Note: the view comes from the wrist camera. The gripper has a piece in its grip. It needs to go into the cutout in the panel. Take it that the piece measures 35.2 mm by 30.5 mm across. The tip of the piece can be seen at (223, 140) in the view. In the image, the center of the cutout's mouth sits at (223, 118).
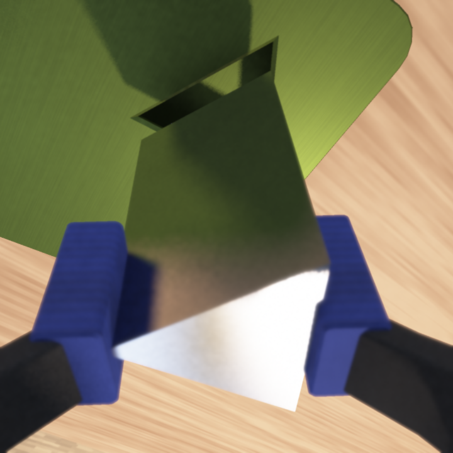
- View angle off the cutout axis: 26.6°
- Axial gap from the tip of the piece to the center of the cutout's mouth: 10 mm
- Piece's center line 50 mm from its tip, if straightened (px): (236, 287)
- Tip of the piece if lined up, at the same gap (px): (225, 136)
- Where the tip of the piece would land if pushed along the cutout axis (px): (221, 121)
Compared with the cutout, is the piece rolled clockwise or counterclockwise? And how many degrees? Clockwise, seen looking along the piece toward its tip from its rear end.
0.0°
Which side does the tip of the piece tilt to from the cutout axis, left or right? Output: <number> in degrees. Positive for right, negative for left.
0.0
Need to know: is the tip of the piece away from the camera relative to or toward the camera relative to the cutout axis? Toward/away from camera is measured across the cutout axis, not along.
Away
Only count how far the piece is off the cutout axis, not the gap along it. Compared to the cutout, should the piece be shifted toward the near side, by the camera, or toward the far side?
Toward the near side, 1 mm.
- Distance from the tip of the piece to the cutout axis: 1 mm
